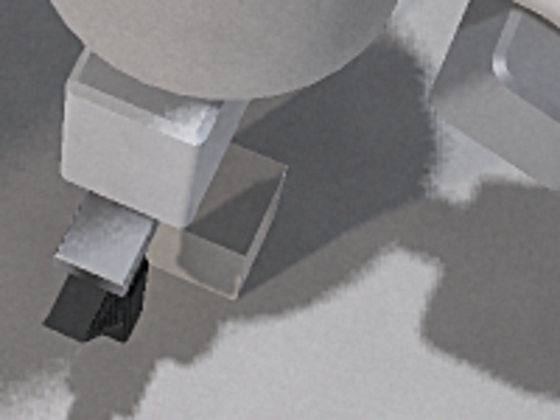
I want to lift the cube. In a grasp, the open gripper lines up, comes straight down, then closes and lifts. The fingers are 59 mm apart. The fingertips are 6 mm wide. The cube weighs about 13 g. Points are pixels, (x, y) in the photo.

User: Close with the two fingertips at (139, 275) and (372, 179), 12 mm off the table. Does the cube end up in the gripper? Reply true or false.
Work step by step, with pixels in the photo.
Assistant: Way in: clear.
The fingers overlap it by 12 mm from their tips.
They meet a corner or a slope.
That's too steep for friction to hold.
Answer: false
